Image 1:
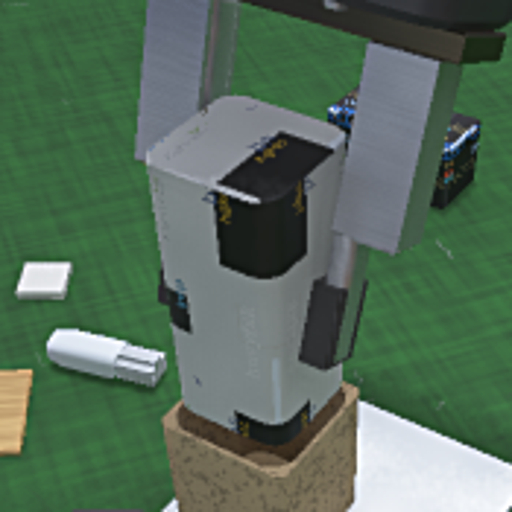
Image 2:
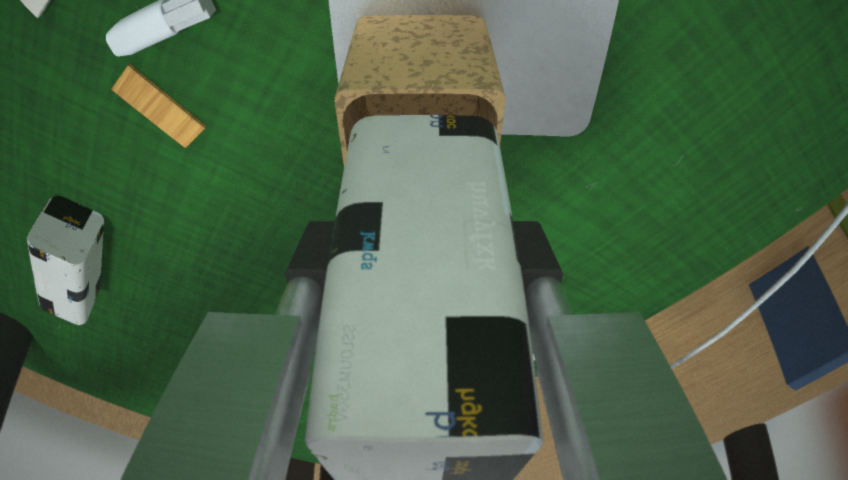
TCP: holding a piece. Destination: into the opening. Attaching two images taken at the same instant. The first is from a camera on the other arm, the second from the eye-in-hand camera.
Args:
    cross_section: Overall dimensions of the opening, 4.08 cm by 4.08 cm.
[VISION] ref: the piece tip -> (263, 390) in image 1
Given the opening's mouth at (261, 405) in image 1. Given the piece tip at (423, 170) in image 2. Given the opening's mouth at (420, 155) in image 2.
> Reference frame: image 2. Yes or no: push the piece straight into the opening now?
Yes. It's lined up and straight, so push it straight in.
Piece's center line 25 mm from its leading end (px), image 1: (259, 322)
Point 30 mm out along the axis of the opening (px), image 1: (256, 325)
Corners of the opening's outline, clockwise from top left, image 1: (164, 421), (244, 343), (356, 390), (281, 475)
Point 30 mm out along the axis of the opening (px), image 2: (419, 237)
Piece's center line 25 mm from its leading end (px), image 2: (423, 241)
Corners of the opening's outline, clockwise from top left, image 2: (339, 95), (500, 94), (486, 207), (355, 207)
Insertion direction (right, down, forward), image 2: [0.00, -0.76, 0.65]
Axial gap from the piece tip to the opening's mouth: 6.4 mm
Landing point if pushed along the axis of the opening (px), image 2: (423, 155)
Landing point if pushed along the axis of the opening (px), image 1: (264, 406)
